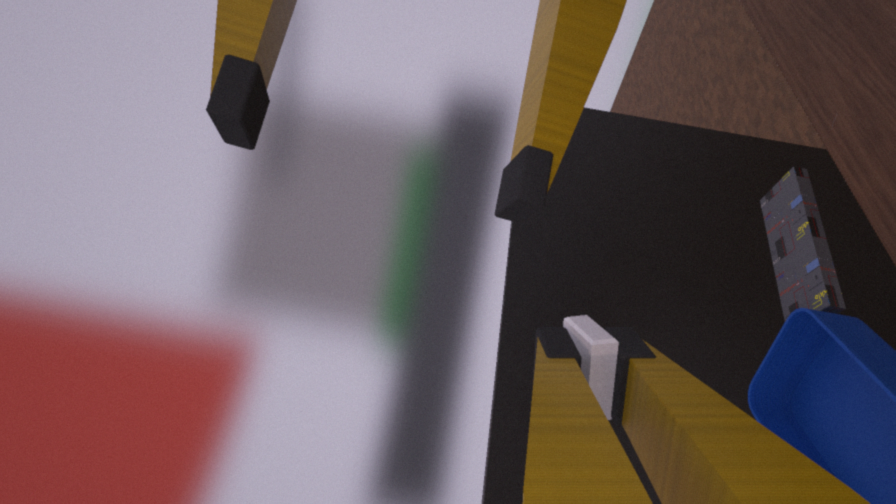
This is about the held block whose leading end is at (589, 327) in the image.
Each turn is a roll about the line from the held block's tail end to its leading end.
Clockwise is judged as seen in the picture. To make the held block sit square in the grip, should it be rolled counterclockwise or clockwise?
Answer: Clockwise
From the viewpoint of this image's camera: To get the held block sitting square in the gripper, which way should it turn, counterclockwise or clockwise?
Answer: Clockwise
